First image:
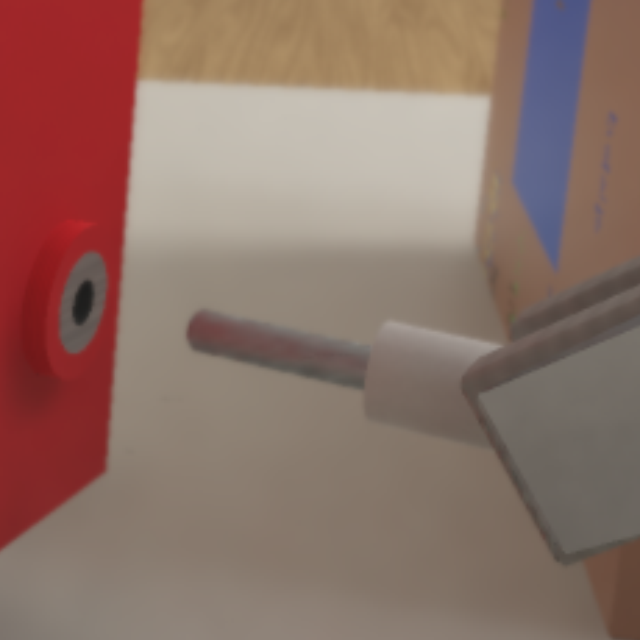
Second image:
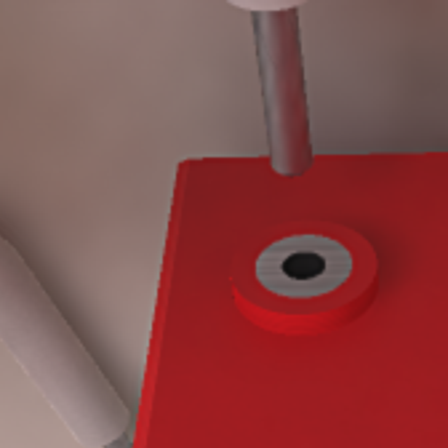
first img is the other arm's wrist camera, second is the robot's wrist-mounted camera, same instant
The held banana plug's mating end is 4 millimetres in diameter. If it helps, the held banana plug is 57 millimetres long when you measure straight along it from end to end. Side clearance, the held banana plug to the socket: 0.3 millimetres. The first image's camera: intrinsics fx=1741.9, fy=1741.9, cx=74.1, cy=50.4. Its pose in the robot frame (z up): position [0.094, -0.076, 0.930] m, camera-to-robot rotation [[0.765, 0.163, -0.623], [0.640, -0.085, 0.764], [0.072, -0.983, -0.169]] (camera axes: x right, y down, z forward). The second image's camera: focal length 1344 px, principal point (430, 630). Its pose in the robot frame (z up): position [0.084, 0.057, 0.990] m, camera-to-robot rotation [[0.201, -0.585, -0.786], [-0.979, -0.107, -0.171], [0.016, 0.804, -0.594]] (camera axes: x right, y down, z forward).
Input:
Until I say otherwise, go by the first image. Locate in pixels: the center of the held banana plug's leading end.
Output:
(192, 328)
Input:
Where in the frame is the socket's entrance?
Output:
(83, 302)
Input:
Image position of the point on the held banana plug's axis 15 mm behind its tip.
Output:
(347, 364)
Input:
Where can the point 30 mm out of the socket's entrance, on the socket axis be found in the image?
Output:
(385, 372)
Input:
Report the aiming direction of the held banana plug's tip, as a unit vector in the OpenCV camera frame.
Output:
[-0.89, -0.14, 0.44]
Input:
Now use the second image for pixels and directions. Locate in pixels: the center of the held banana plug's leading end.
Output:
(292, 167)
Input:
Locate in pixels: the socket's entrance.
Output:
(303, 265)
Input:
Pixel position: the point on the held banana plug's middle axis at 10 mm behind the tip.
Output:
(281, 70)
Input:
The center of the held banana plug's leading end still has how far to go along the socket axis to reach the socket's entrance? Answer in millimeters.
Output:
11.5 mm
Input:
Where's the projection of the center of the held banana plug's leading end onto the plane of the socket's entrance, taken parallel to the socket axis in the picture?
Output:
(303, 265)
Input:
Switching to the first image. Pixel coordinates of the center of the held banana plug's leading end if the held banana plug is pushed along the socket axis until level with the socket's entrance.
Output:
(83, 303)
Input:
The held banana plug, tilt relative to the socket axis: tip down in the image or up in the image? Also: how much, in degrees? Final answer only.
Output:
Down, 0.1 degrees
